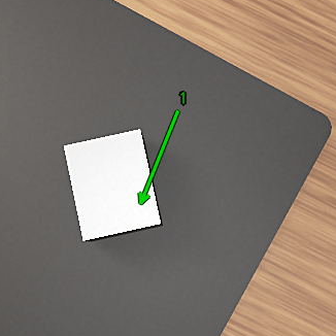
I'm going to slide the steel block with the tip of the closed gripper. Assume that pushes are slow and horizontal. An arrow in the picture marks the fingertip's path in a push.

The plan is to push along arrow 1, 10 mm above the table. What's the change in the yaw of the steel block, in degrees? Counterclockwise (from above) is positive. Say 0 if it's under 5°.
-18
